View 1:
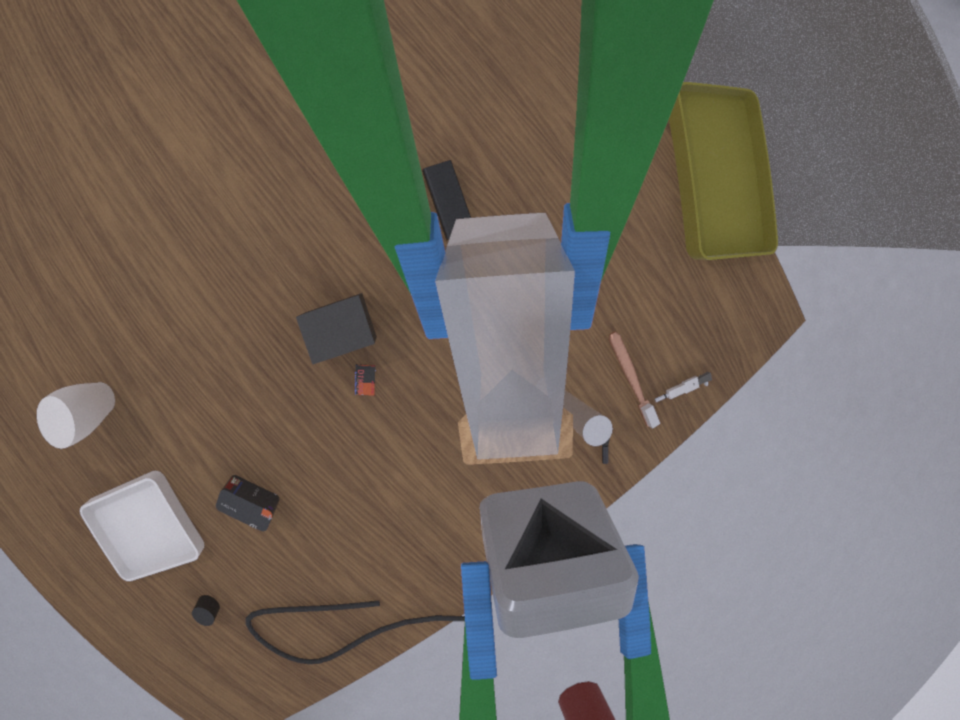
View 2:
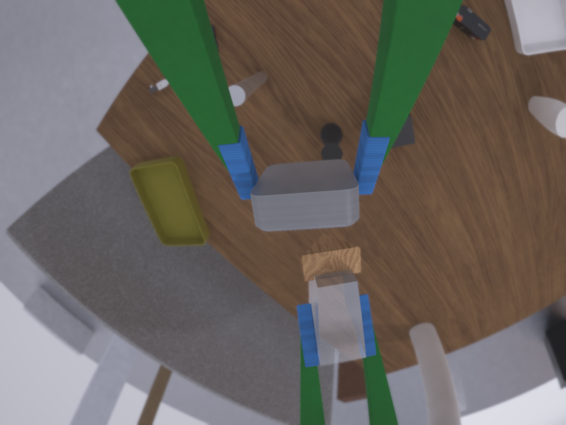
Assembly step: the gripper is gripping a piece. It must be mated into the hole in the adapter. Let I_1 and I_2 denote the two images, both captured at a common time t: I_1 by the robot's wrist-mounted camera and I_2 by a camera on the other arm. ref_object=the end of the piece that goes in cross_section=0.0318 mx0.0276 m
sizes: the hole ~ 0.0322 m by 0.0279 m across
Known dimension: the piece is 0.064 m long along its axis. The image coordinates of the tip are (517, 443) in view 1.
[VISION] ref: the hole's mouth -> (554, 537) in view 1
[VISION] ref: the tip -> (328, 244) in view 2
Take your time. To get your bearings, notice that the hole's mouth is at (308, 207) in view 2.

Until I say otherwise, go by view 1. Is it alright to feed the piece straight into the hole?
No. Swing the piece's tail end 4° to the far side, pivoting on its tip. Turn it 8° counterclockwise, as seen from its tail end. Move the piece 11.5 mm right and 12.8 mm to the near side. Then guide it straight in.
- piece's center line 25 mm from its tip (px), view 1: (512, 373)
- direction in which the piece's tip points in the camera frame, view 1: [0.09, 0.88, 0.46]
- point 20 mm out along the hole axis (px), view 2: (311, 245)
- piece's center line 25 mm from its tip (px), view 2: (331, 282)
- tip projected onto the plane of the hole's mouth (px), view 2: (325, 196)
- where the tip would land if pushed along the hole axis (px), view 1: (519, 512)
